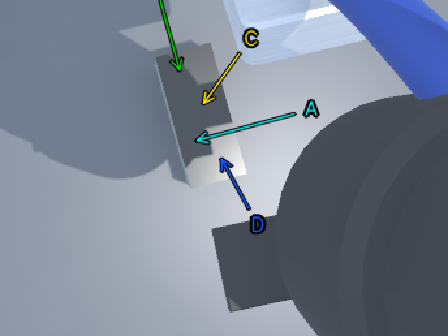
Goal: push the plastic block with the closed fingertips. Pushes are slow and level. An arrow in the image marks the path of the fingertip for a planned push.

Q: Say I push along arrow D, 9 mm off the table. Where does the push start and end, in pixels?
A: From (248, 208) to (221, 159)

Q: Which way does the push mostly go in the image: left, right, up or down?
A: up

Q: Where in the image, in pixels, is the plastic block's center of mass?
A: (198, 116)

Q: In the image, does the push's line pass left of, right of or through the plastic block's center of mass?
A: Through it

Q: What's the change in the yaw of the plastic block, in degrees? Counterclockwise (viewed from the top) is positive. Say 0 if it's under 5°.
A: 0
